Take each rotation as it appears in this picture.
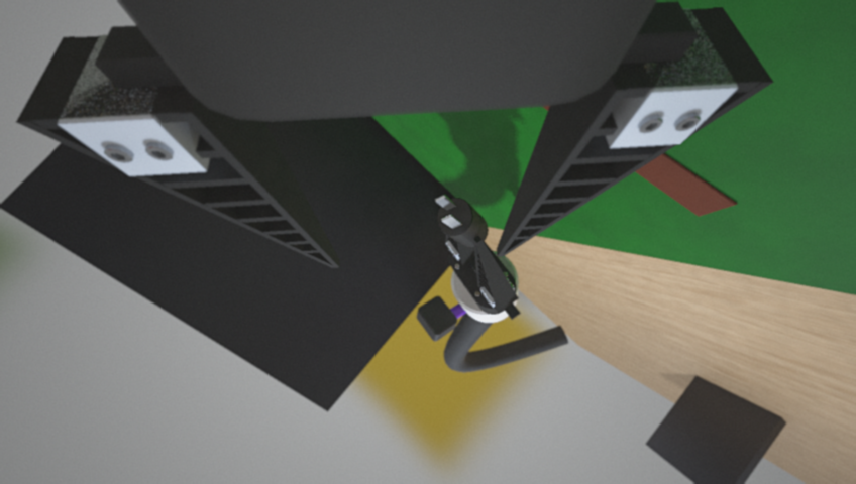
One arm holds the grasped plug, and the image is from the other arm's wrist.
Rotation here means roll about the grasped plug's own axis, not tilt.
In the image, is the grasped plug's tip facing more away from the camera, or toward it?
toward

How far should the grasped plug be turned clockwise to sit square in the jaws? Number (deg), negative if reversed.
-19
